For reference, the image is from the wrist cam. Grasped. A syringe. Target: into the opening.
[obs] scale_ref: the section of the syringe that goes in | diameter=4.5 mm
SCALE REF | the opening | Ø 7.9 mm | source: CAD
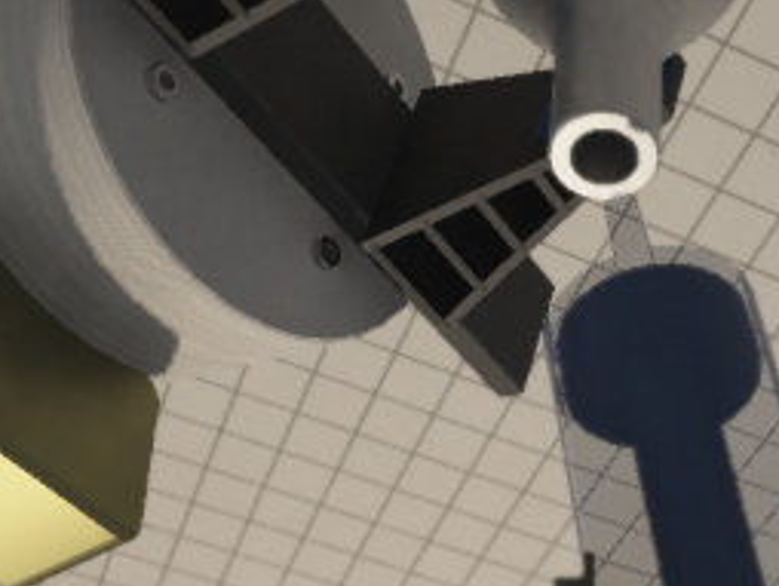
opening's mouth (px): (604, 157)
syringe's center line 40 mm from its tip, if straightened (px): (614, 493)
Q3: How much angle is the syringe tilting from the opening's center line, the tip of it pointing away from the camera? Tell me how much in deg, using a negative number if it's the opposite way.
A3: 1
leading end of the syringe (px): (620, 204)
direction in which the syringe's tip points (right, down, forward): [-0.16, -0.77, 0.62]
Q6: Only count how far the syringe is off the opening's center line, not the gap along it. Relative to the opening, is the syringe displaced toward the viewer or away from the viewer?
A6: Away from the viewer
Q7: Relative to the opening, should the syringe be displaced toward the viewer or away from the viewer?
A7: Toward the viewer
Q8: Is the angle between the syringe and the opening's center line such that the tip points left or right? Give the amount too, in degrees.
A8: left, 10°
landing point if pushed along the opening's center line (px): (621, 163)
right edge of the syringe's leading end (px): (637, 203)
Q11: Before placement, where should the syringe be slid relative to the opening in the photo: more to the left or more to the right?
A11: It should be slid more to the left.
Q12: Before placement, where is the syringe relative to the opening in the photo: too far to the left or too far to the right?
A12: It's too far to the right.
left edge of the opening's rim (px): (568, 156)
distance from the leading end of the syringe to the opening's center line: 2.1 mm
